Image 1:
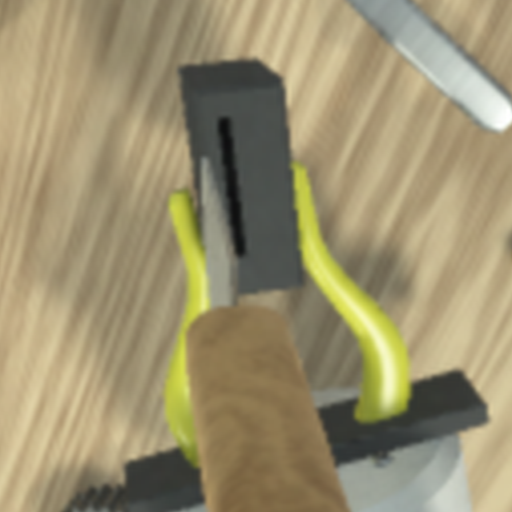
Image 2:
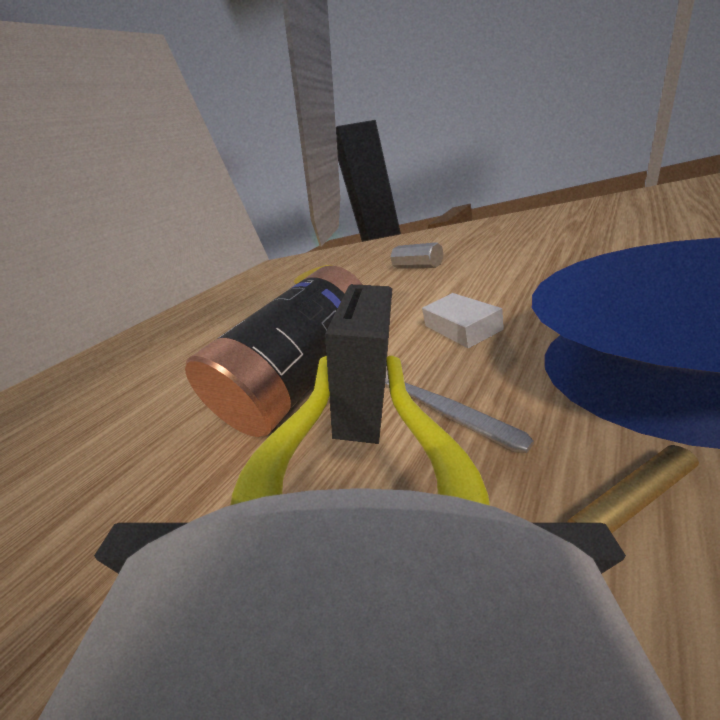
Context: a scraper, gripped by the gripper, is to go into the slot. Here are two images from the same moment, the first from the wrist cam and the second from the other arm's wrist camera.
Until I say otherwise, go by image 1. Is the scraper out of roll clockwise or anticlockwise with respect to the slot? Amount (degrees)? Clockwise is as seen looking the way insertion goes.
Clockwise, 5°
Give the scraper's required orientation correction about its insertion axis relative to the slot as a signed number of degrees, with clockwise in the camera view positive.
-5°
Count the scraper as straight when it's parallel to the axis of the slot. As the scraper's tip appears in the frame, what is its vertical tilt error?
Tip tilted up
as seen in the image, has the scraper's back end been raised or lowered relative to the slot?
it's been lowered.
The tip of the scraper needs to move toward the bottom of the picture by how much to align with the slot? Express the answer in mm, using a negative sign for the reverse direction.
-1
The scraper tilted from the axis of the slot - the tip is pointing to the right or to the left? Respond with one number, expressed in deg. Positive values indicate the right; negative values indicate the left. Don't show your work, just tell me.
1
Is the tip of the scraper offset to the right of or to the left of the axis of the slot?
Left
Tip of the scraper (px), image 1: (204, 215)
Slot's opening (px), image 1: (232, 189)
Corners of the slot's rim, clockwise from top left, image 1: (216, 118), (230, 116), (247, 256), (234, 257)
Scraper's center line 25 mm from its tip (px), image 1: (216, 264)
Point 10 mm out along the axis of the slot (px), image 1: (238, 199)
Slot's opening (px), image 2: (353, 301)
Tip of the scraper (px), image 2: (329, 236)
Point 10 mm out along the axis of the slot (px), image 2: (353, 273)
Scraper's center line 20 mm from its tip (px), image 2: (322, 157)
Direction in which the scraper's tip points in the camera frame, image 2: [0.03, 0.76, 0.65]
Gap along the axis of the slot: 21 mm
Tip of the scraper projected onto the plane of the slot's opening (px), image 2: (332, 300)
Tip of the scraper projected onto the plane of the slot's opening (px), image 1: (195, 193)
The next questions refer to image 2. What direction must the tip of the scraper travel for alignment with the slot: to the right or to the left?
Right
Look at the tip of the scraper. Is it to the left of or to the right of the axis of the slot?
Left
